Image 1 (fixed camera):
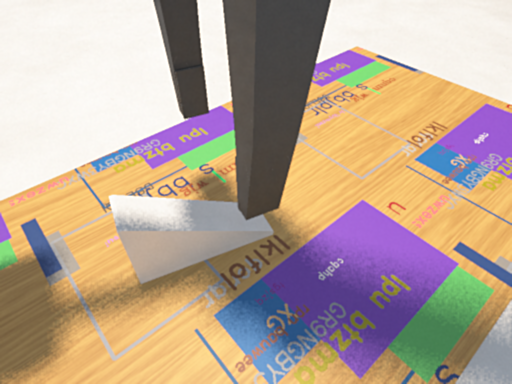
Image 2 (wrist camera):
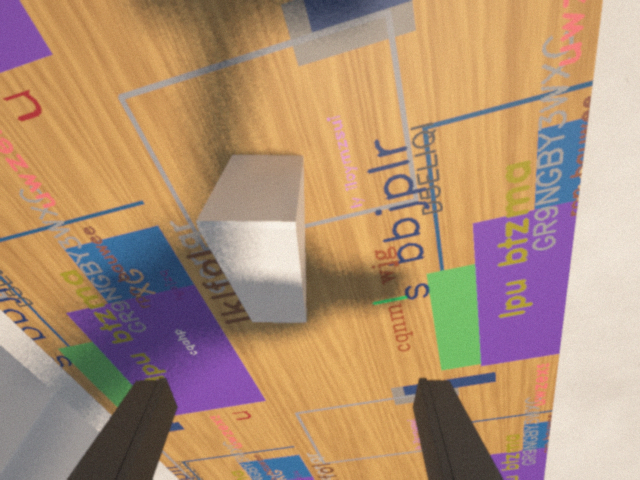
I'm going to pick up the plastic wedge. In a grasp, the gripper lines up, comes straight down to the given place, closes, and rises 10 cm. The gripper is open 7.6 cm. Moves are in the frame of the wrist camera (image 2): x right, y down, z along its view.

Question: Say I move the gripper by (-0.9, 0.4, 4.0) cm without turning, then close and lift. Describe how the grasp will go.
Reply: The fingers miss it, and close on air.

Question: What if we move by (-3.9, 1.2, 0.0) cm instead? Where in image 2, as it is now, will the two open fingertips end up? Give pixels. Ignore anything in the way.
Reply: (48, 431) and (289, 431)

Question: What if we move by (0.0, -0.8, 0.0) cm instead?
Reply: (173, 368) and (415, 367)

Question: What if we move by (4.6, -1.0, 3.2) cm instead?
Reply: (320, 334) and (510, 334)

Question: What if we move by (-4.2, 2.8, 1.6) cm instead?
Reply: (73, 453) and (285, 453)

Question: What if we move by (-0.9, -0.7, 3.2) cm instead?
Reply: (183, 340) and (372, 340)

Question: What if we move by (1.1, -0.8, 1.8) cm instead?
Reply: (222, 348) and (432, 348)

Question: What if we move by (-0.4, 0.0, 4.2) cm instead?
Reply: (202, 352) and (380, 352)
